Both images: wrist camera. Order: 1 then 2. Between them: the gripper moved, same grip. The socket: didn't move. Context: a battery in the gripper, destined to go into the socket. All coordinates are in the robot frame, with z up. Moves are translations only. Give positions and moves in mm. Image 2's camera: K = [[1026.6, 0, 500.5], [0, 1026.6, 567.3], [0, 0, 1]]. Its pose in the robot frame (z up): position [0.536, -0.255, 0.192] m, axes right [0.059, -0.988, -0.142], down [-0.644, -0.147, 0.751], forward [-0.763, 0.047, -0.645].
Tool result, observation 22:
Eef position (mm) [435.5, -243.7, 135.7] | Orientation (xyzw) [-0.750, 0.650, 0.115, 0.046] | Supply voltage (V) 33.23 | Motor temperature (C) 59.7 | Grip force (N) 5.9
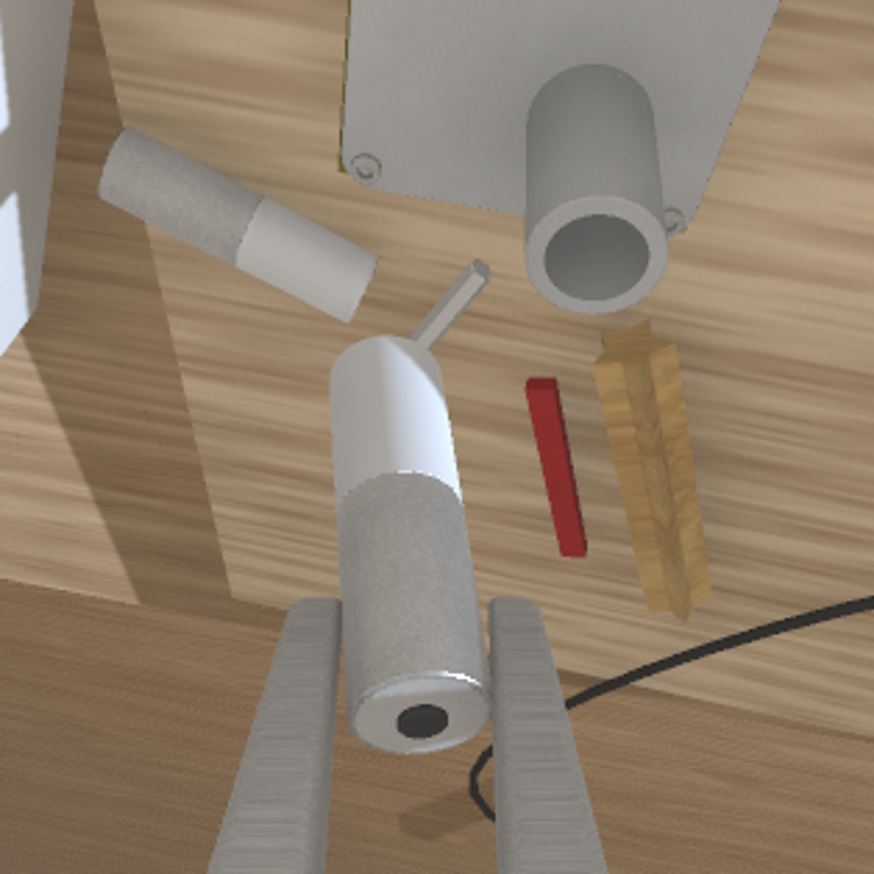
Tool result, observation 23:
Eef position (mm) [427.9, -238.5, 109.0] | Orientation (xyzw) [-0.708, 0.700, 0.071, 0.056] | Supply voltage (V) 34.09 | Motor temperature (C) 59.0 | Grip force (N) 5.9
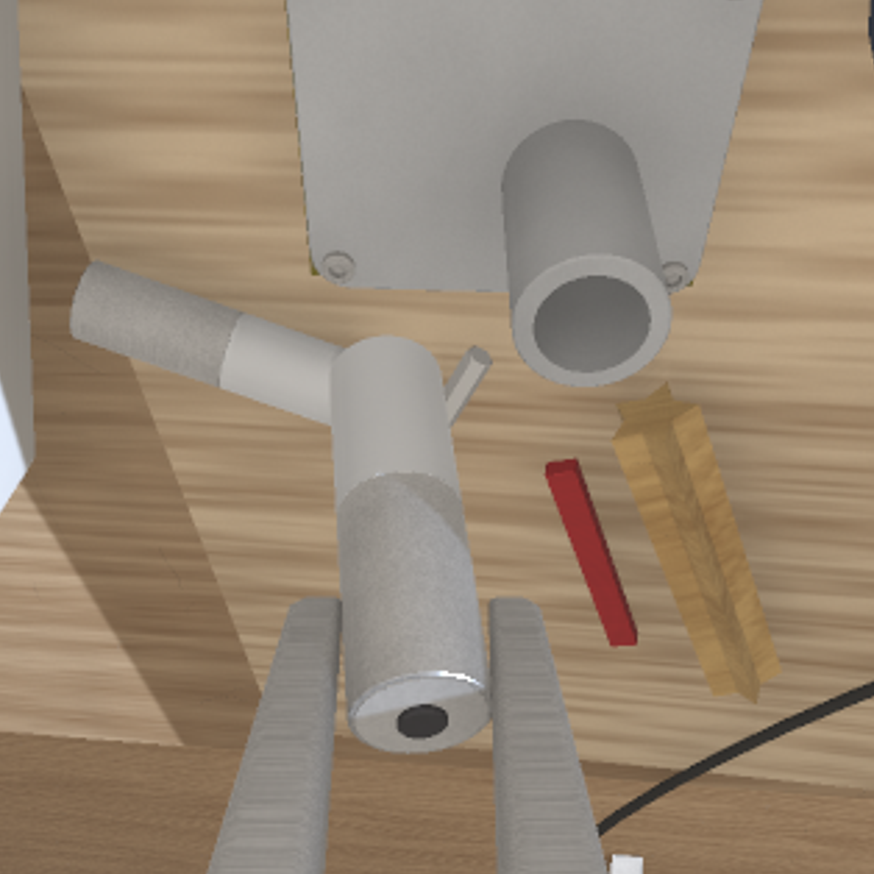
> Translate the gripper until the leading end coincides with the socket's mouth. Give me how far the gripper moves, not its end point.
[8.8, -32.1, -9.8]

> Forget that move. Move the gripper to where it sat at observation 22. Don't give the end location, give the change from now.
[7.6, -5.2, 26.7]
